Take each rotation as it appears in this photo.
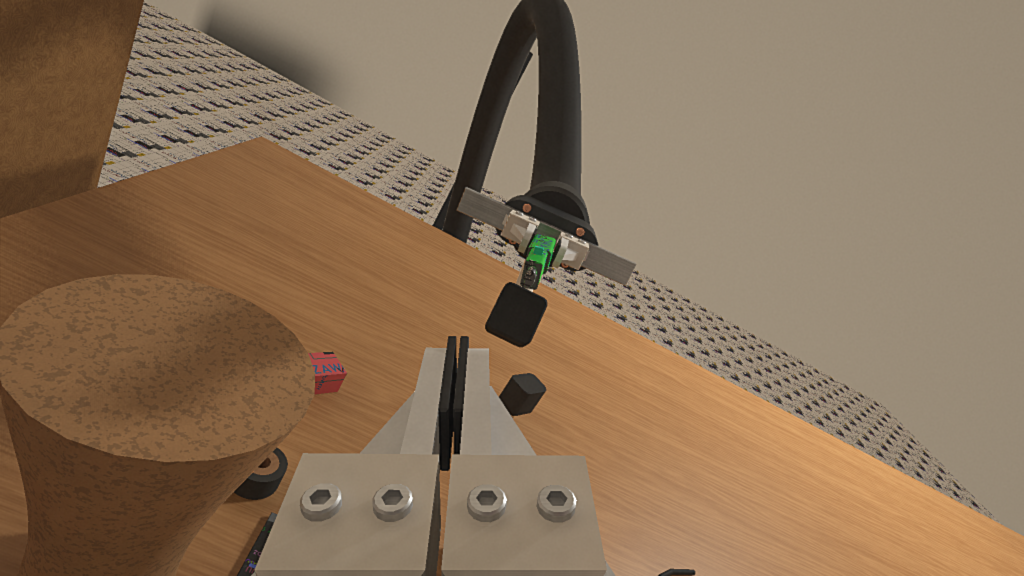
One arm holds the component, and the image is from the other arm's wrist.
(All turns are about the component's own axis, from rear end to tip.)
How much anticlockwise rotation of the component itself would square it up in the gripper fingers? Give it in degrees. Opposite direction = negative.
-11

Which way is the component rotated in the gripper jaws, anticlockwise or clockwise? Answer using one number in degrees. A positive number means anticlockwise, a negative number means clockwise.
11
